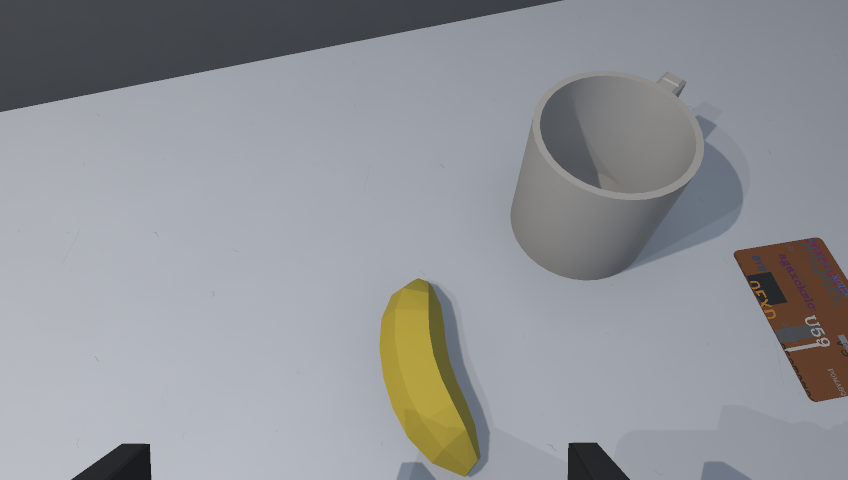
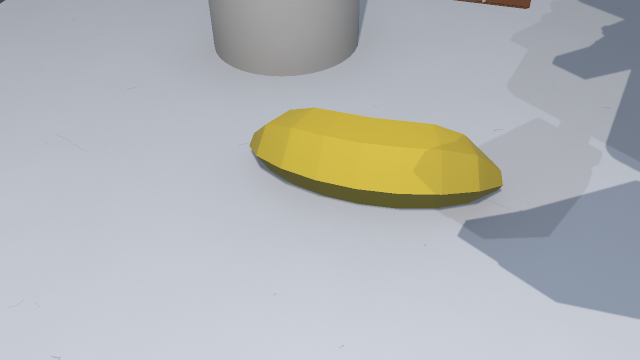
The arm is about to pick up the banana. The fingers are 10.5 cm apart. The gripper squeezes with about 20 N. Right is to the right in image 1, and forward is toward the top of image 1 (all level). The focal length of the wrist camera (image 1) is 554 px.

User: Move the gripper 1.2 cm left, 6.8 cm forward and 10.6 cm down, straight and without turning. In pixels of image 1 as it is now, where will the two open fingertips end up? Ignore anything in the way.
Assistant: (256, 352) and (475, 352)

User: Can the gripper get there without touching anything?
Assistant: Yes.

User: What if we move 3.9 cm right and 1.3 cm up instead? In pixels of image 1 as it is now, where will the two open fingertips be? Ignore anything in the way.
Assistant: (293, 467) and (746, 466)
